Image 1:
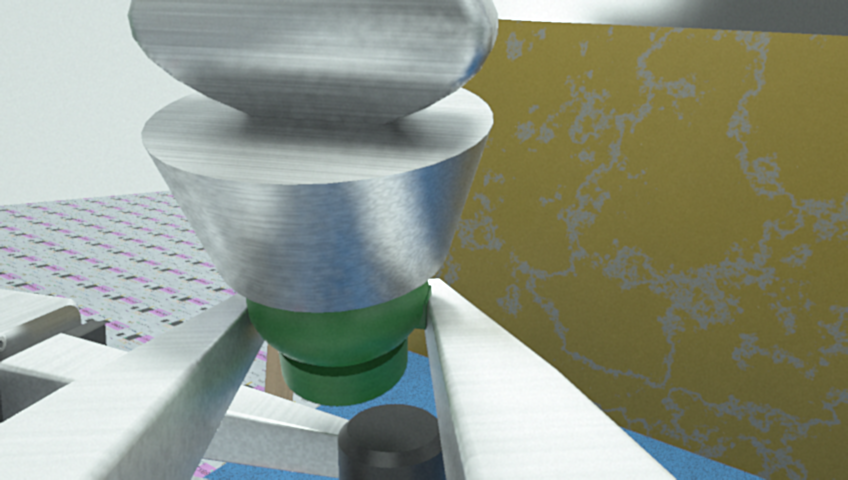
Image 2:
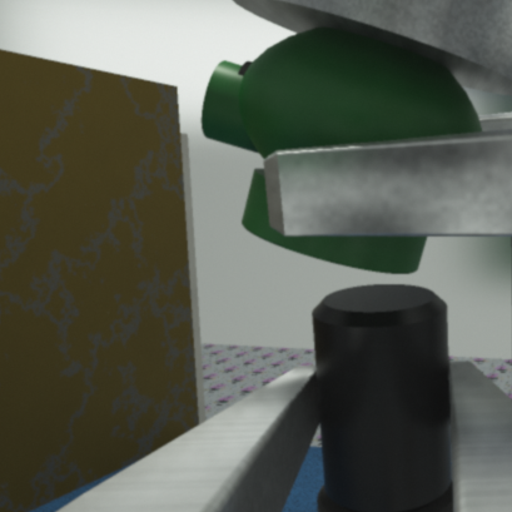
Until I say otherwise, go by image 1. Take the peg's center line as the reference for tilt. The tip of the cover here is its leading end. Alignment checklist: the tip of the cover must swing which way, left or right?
left
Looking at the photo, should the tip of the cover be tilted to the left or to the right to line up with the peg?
To the left.
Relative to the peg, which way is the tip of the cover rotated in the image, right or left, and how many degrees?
Right, 2 degrees
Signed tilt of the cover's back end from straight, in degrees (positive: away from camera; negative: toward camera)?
-18°
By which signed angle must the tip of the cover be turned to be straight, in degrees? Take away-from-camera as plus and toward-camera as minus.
-18°
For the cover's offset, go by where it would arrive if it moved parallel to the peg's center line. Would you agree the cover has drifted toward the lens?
No
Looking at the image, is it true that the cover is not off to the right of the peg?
Yes
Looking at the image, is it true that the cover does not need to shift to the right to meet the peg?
No
